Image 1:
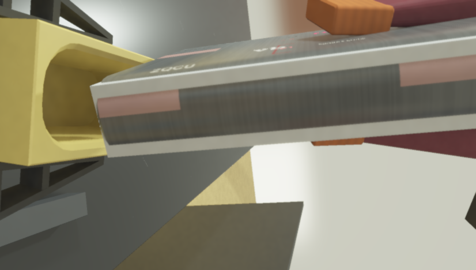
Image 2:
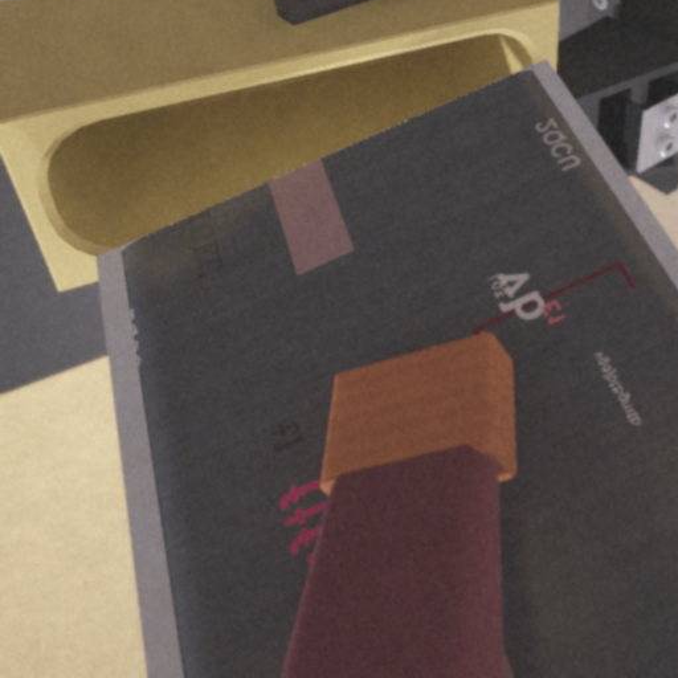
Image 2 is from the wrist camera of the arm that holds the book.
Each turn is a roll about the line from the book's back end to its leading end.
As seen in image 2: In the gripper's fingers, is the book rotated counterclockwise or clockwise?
clockwise
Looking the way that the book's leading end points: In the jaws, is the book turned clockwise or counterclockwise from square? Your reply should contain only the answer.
clockwise
